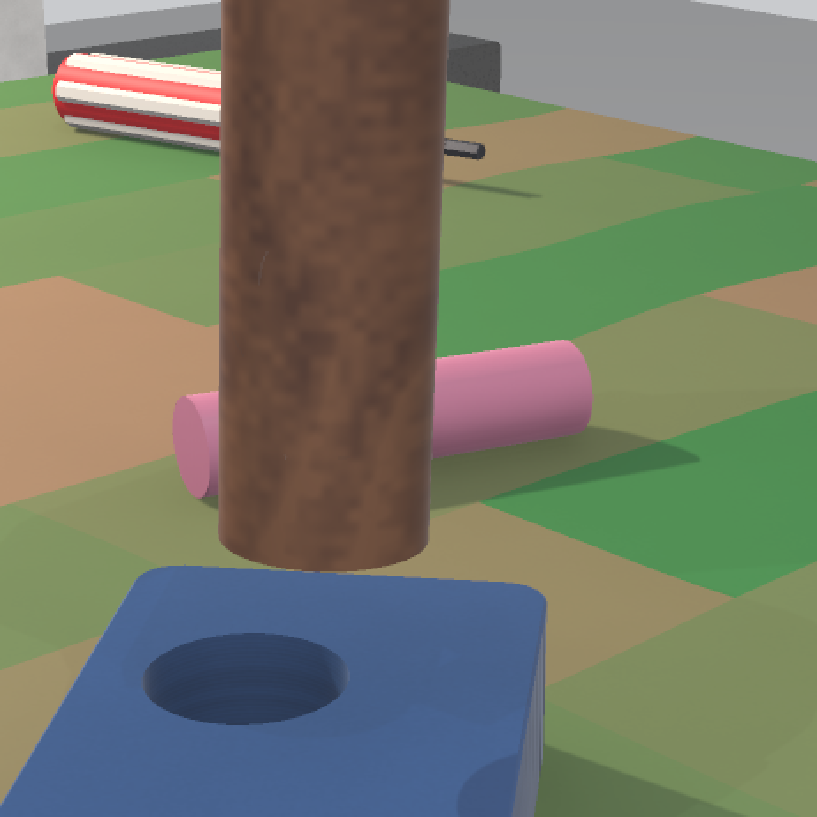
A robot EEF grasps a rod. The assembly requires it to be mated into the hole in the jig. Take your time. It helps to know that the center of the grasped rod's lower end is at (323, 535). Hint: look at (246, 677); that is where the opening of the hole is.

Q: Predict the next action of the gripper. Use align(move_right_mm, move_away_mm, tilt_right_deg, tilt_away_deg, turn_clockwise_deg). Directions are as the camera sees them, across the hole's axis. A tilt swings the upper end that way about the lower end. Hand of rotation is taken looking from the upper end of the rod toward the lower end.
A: align(-9.1, 7.5, -2, -3, 0)
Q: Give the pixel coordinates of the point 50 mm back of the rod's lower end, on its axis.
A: (334, 76)
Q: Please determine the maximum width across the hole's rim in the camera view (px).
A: 207 px
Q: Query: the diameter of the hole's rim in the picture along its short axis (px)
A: 91 px
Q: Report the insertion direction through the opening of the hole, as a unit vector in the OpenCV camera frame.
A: [-0.01, 0.92, 0.38]
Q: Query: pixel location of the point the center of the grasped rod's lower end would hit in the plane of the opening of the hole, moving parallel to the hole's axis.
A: (326, 704)
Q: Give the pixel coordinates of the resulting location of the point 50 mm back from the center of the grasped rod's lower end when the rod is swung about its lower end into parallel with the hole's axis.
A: (317, 80)
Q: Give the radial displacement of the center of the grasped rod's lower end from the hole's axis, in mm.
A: 11.8 mm
